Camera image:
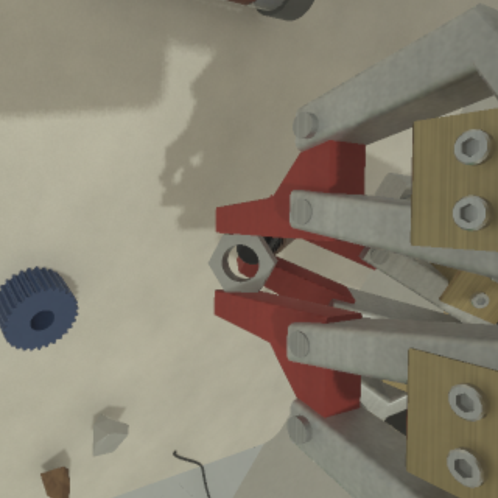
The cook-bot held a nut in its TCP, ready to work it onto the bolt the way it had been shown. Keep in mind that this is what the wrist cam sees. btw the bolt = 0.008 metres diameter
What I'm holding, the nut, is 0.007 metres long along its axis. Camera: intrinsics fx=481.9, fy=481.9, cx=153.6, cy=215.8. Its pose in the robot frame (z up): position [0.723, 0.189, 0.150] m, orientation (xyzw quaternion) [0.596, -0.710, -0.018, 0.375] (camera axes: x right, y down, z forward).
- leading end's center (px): (245,260)

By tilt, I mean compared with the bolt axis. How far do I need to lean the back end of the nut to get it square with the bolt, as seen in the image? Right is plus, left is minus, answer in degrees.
-6°

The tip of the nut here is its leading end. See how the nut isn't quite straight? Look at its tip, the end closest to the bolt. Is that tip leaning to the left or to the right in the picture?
Left
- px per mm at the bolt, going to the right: 4.0
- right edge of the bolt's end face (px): (266,251)

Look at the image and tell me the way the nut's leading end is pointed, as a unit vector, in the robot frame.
[-0.52, -0.70, -0.49]
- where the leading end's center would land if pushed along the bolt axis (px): (251,256)
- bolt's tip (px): (251,249)

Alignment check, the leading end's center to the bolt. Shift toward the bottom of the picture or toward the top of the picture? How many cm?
0.16 cm up

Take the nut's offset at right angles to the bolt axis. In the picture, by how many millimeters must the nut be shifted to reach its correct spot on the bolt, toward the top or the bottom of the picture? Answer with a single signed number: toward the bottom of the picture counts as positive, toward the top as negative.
-1.6 mm
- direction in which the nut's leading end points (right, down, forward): [0.36, 0.00, 0.93]
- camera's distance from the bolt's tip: 12.1 cm
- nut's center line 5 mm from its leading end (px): (241,262)

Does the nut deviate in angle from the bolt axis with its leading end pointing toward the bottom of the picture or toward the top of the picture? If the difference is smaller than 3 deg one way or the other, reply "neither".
down

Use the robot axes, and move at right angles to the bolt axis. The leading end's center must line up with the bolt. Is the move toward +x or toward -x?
+x
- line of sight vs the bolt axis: 19 deg

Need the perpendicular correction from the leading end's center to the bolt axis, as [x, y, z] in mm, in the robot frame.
[1.4, -0.3, -0.7]
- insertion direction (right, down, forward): [0.46, -0.13, 0.88]
